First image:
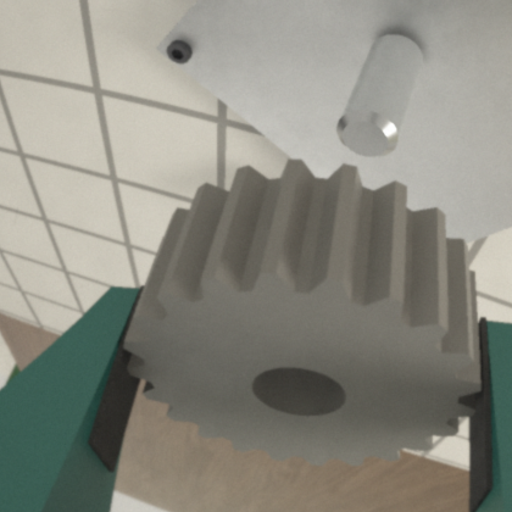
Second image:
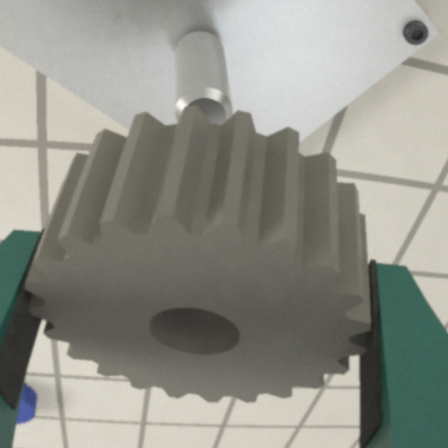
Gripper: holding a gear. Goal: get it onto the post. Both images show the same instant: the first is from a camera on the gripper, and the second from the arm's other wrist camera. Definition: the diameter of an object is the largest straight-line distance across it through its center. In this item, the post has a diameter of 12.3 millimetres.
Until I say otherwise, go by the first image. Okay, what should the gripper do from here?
Swing the gear's rear end 8.1 degrees left and 8.1 degrees farther from the camera, pivoting on its leading end. Move the gear 0.6 mm left. Then slide it straight on.
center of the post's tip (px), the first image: (365, 139)
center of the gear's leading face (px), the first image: (315, 285)
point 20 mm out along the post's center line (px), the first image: (337, 213)
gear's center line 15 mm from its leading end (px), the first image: (303, 364)
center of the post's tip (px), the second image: (204, 116)
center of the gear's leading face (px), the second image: (210, 228)
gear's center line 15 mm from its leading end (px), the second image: (198, 304)
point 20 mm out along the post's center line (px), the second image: (208, 174)
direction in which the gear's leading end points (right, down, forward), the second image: [0.10, -0.82, 0.56]
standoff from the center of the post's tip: 35.2 mm
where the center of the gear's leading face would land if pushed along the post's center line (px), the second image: (202, 113)
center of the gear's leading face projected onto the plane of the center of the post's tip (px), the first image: (367, 142)
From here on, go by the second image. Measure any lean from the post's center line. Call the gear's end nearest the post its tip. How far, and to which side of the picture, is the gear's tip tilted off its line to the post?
10.0° to the right
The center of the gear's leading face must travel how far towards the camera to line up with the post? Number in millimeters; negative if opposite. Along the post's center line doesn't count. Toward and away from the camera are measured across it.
-0.6
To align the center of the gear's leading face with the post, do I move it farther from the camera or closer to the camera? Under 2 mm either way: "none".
none
